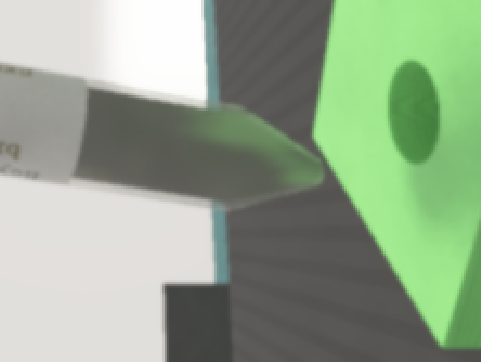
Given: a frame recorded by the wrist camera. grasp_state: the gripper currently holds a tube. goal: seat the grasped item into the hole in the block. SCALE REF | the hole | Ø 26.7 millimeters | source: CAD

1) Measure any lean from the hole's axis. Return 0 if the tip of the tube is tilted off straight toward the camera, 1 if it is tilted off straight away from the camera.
1
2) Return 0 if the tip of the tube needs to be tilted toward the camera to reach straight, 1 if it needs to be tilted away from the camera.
0
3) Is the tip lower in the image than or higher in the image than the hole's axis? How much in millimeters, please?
lower, 15.3 mm
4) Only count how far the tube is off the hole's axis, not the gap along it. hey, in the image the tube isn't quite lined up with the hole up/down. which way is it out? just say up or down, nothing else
down
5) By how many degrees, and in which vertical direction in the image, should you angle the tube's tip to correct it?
9° up
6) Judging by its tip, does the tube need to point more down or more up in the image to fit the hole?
up
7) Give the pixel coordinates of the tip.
[317, 172]
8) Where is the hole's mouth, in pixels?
[411, 111]
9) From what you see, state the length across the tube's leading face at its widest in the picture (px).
26 px
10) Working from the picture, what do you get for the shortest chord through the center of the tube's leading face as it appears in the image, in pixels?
14 px
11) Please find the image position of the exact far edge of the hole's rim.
[387, 114]
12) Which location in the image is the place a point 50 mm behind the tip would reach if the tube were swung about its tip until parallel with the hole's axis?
[118, 172]
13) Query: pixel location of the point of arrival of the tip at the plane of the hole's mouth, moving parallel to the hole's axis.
[415, 173]
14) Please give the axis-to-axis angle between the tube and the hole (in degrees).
14°
